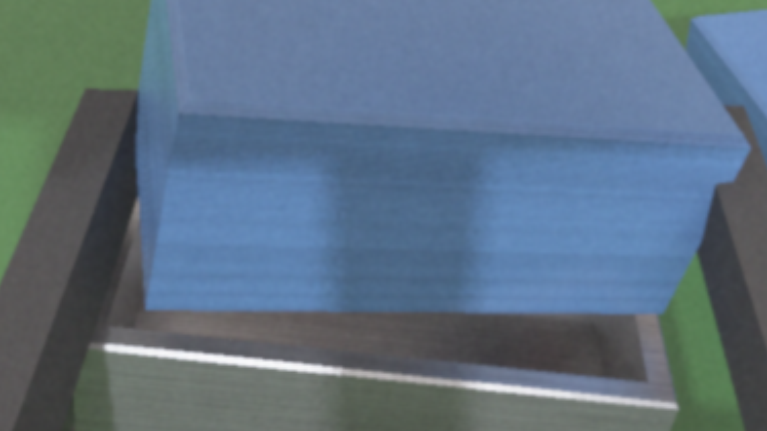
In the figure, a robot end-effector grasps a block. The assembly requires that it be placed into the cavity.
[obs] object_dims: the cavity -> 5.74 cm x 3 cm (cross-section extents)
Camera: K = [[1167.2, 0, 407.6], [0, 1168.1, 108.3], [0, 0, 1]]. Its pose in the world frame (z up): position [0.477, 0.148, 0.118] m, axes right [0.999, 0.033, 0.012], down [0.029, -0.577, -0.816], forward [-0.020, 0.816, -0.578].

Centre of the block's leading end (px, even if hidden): [392, 222]
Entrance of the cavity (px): [385, 257]
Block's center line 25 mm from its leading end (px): [450, 40]
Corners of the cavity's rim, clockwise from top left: [161, 150], [613, 201], [648, 382], [105, 326]
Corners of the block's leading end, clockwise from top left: [141, 133], [571, 157], [649, 313], [153, 309]
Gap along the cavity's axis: 5.4 mm
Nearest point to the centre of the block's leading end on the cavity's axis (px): [391, 222]
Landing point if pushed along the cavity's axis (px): [386, 257]
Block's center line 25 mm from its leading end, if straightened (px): [422, 35]

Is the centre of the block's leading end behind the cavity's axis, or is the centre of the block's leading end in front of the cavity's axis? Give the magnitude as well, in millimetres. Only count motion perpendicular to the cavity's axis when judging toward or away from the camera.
0.0 mm

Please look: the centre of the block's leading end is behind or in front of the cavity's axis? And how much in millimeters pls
0.0 mm

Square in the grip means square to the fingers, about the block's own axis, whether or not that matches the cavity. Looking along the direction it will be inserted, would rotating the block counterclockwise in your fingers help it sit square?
No

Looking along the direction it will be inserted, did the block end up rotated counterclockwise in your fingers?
Yes

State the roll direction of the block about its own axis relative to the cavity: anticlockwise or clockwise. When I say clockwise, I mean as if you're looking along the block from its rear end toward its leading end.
Anticlockwise

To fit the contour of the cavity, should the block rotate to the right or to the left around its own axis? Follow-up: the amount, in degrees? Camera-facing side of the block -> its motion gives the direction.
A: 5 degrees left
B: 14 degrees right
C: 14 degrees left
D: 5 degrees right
C

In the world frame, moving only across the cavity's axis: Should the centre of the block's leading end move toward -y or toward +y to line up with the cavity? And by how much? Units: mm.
0.0 mm

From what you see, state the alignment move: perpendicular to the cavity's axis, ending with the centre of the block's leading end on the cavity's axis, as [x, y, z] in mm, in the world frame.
[-0.1, 0.0, 0.0]

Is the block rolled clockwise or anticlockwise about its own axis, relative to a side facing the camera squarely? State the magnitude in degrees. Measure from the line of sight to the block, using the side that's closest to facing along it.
Anticlockwise, 24 degrees

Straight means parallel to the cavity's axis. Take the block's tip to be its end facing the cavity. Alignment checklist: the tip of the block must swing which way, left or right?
right

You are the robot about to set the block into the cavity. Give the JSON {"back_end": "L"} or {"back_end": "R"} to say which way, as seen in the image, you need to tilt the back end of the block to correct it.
{"back_end": "L"}
